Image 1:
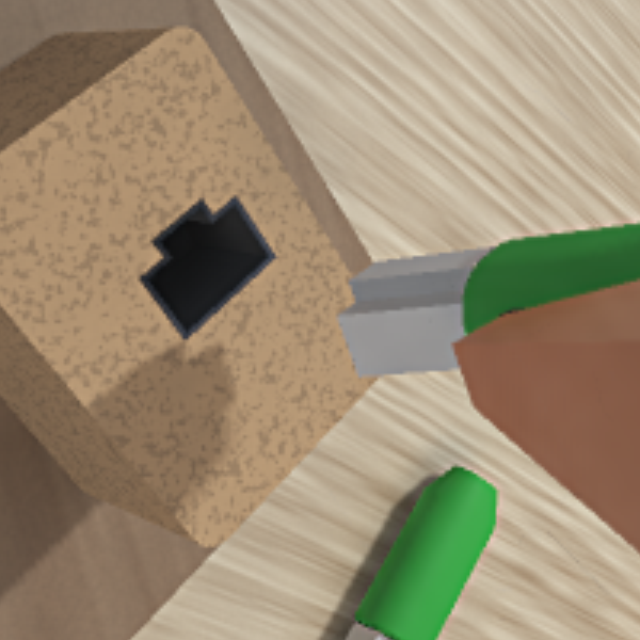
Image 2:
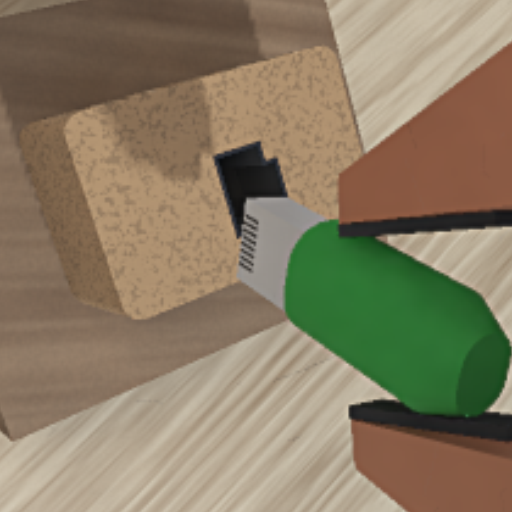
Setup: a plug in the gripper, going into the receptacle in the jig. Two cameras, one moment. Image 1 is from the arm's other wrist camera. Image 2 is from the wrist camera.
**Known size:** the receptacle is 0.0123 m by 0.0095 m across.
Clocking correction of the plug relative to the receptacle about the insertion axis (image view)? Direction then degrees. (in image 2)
CCW 17 deg

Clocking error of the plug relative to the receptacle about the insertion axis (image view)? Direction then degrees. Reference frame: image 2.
CW 17 deg

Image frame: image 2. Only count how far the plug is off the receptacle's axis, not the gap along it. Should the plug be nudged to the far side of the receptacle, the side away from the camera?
Yes

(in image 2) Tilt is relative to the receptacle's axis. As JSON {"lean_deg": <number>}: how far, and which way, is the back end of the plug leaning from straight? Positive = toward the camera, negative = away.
{"lean_deg": -6}

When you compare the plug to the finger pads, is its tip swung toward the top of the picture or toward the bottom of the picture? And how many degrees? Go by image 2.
21° up
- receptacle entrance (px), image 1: [210, 267]
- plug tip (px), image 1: [378, 321]
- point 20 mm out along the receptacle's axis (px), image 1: [325, 288]
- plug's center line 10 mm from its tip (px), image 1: [460, 313]
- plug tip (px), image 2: [260, 236]
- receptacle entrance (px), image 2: [248, 189]
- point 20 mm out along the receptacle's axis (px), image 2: [312, 189]
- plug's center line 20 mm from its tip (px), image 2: [343, 288]
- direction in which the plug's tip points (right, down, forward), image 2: [-0.60, -0.35, 0.72]
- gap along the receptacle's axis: 17 mm
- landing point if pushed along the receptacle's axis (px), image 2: [209, 232]
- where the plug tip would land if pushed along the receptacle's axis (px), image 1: [279, 301]

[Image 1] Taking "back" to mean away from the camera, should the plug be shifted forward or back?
forward

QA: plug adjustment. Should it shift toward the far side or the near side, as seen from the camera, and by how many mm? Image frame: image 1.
Near side, 9 mm

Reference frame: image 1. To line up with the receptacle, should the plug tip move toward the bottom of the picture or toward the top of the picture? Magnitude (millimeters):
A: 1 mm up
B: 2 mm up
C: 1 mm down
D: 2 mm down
B

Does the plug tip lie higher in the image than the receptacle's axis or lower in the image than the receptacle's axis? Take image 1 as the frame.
lower
